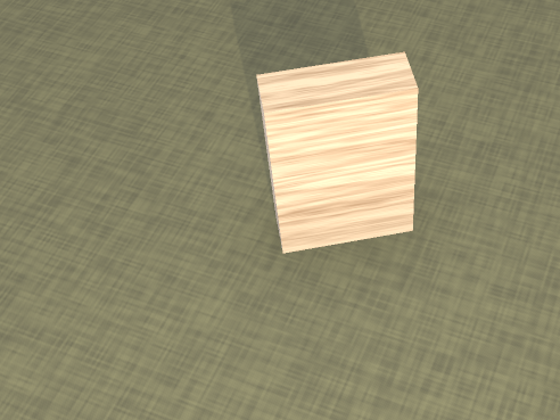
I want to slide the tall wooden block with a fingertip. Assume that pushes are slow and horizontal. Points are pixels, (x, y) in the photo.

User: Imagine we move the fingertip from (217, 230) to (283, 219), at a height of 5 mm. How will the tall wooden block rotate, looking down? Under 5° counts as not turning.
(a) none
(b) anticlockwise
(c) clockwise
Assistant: a
